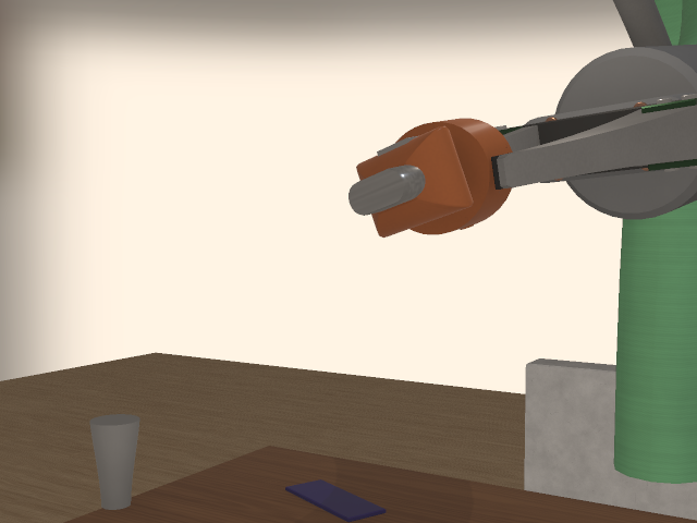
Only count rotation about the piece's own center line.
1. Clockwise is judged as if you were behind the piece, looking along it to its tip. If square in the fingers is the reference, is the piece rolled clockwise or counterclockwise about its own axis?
Clockwise
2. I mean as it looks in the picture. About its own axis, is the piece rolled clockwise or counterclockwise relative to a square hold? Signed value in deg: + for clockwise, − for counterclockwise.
-12
